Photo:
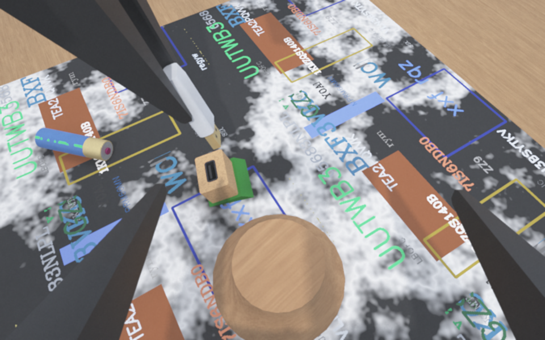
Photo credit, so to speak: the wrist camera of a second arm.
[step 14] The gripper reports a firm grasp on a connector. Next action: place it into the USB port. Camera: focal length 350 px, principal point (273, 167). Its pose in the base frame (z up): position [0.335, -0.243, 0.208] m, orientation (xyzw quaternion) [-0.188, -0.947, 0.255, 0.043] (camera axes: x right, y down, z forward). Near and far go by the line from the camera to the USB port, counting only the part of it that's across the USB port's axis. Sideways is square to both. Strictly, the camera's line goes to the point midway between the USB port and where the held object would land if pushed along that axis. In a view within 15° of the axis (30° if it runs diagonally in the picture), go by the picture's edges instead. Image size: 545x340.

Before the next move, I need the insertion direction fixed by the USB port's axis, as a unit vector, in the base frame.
[-0.25, 0.04, -0.97]

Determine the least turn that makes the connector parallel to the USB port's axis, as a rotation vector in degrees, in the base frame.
[-12, 0, 3]

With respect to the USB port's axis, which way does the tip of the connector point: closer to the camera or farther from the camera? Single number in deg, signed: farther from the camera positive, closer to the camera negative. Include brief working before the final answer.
If it were straight, the connector would be seen about 39° from end-on
It's seen about 51° from end-on
Its rear end leans 51 - 39 = 12° farther from the camera, so its tip points closer to the camera
Answer: -12

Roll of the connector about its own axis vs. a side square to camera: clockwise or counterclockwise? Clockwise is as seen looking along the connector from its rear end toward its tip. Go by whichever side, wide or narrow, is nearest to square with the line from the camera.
Clockwise

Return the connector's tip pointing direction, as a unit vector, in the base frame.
[-0.24, 0.25, -0.94]

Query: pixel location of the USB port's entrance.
(211, 170)

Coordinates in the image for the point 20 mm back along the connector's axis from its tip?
(199, 115)

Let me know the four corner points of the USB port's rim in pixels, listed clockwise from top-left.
(205, 163), (213, 161), (216, 178), (208, 181)

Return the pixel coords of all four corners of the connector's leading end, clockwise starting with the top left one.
(213, 134), (220, 132), (221, 147), (213, 150)

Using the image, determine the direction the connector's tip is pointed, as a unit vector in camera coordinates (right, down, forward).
[0.33, 0.59, 0.74]

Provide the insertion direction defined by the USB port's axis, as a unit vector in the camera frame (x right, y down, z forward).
[0.26, 0.43, 0.86]

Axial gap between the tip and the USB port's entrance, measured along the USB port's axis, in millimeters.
26.1 mm

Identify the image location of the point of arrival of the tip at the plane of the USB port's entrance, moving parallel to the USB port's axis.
(234, 161)

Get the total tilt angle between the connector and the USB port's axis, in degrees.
12
